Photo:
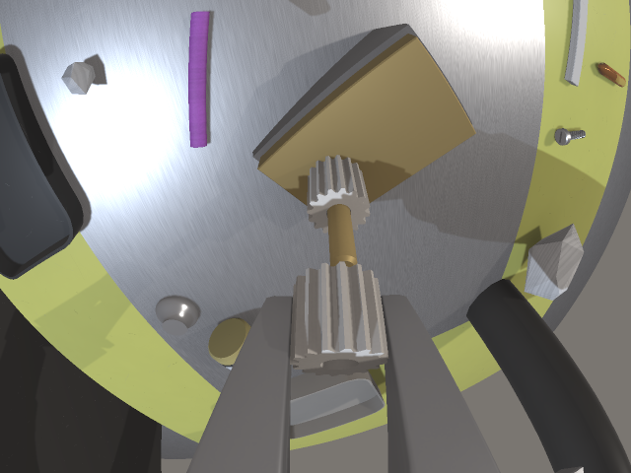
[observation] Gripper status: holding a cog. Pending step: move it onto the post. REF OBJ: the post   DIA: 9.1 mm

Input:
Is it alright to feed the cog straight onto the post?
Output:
No. Move the cog 3.0 mm right and 4.5 mm away from the camera. Then push it straight on.
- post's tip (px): (344, 266)
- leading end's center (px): (336, 287)
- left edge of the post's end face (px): (334, 267)
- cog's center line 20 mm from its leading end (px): (339, 351)
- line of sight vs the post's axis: 54 deg
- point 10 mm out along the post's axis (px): (346, 292)
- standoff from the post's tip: 10.5 mm
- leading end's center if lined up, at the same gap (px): (346, 294)
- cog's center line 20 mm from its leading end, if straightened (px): (339, 351)
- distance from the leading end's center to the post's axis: 5.4 mm
